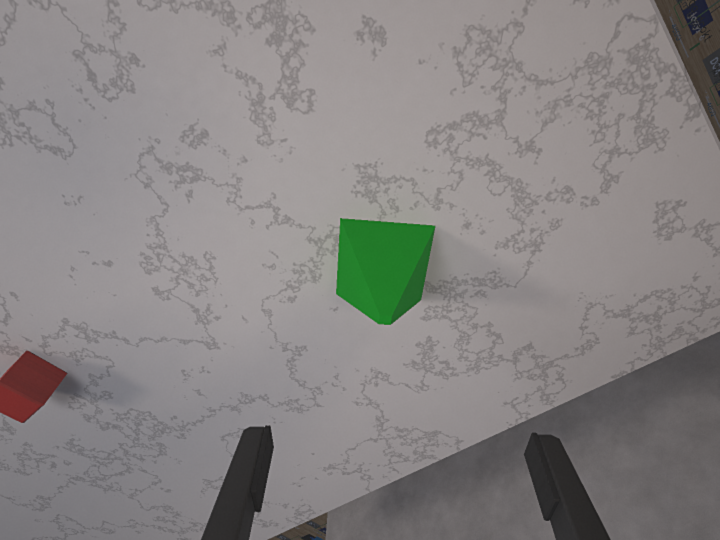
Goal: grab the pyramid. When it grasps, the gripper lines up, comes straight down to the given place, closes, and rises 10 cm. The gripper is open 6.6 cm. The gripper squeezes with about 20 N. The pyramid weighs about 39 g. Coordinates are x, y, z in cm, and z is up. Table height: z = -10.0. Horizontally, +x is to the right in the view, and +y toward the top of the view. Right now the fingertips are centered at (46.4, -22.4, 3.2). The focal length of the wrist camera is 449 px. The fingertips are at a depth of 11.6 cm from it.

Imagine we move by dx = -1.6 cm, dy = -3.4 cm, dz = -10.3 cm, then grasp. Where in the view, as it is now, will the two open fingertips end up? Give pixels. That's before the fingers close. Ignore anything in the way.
(286, 294) and (420, 297)

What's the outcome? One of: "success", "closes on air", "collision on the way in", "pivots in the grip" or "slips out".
success
